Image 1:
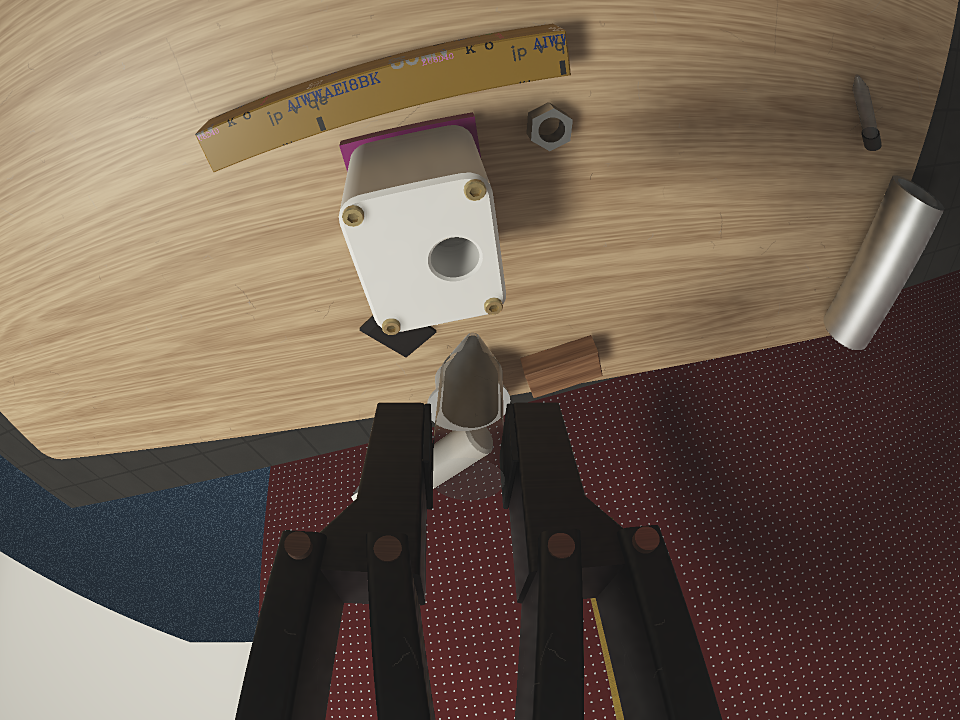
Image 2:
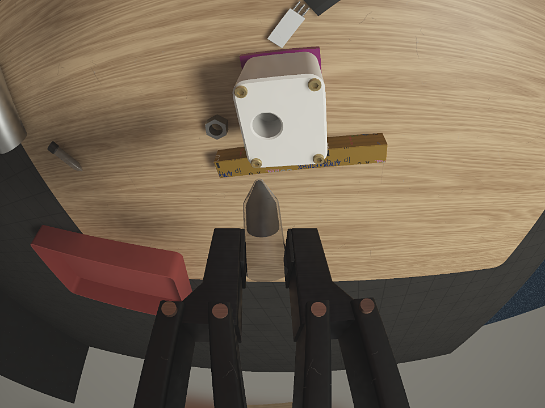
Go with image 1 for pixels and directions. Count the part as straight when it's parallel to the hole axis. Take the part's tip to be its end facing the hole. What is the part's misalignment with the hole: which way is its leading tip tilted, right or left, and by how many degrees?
Right, 8 degrees

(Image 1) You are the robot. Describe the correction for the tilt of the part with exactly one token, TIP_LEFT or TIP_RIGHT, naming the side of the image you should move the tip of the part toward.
TIP_LEFT

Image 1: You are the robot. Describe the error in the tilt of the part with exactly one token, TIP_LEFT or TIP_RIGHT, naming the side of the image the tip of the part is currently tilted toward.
TIP_RIGHT

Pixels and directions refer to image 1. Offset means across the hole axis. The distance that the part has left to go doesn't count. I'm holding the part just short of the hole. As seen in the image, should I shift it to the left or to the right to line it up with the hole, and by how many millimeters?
To the left, 0.9 mm

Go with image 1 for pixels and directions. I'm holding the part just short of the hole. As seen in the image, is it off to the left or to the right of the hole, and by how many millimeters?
To the right, 0.9 mm

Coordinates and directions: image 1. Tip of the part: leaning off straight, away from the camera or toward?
Away

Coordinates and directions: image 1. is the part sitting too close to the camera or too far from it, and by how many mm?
too close to the camera, 3.9 mm
